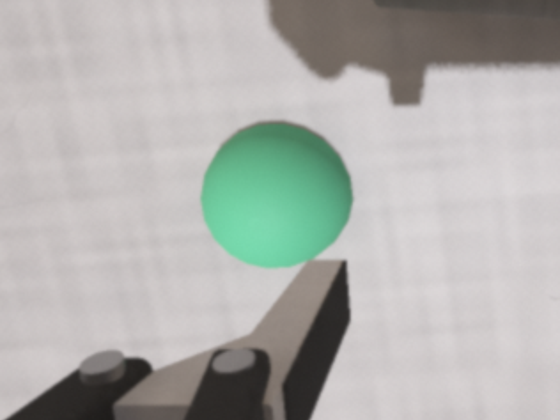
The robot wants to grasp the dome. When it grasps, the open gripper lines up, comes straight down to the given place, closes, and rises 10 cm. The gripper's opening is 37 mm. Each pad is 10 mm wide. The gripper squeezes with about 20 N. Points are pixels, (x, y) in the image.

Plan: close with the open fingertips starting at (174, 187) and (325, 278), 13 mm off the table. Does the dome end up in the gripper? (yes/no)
no
